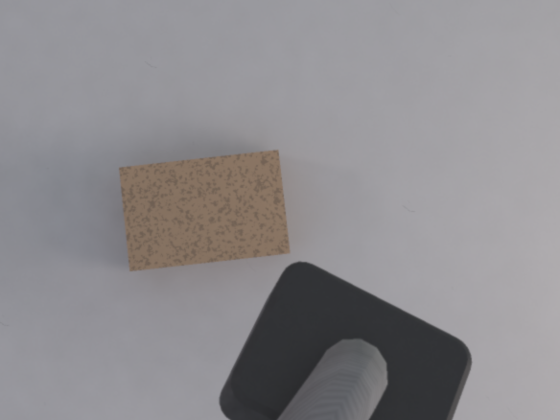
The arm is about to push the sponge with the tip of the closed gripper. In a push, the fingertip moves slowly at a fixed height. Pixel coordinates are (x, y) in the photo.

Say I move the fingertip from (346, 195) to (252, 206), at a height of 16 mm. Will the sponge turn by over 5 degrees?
No.
